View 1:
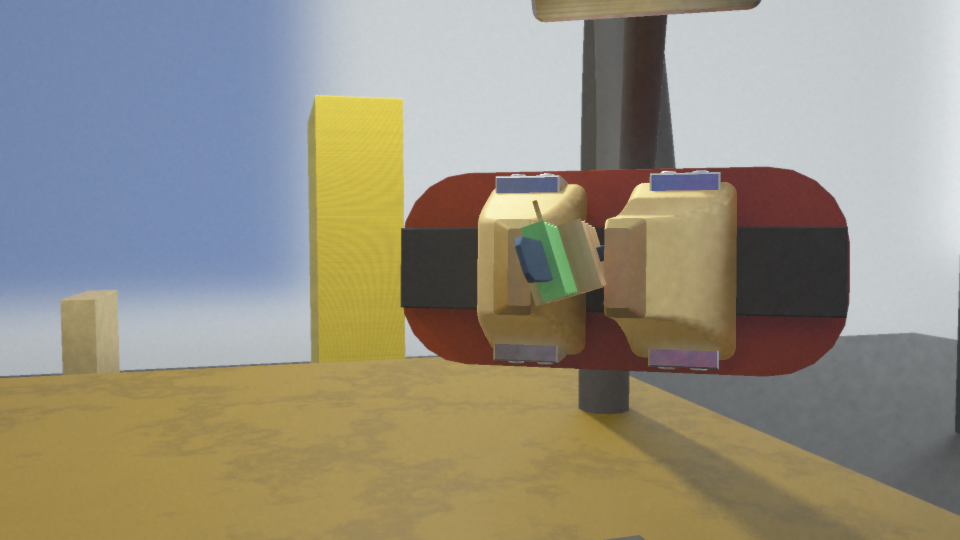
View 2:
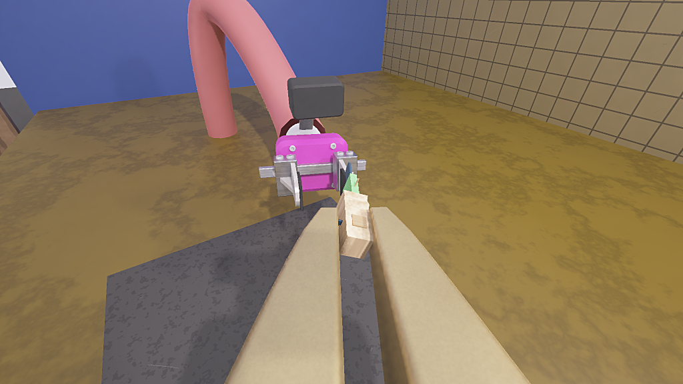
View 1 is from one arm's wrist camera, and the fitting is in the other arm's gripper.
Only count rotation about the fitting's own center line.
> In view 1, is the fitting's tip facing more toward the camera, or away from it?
toward

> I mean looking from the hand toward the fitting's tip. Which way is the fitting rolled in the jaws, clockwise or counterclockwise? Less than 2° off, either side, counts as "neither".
clockwise
